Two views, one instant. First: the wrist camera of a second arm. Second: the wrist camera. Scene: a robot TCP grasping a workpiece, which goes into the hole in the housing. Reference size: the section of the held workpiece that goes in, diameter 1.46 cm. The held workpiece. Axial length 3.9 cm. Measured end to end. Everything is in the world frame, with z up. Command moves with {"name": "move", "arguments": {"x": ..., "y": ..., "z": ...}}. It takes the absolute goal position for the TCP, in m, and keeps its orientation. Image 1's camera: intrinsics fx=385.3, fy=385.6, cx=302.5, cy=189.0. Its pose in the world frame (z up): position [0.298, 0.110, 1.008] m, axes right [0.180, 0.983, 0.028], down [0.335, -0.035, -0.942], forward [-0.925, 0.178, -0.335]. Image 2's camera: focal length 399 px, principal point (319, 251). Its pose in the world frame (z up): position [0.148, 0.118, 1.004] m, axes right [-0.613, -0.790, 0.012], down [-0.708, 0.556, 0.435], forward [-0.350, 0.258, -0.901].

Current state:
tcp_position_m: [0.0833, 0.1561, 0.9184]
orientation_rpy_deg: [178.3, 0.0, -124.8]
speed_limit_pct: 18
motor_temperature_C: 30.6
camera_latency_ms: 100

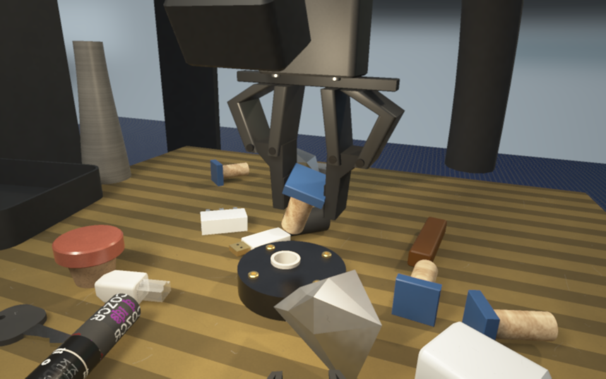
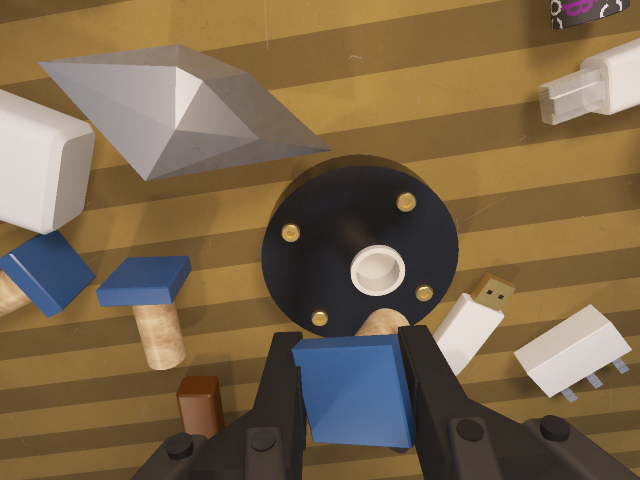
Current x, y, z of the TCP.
[0.0833, 0.1561, 0.9184]
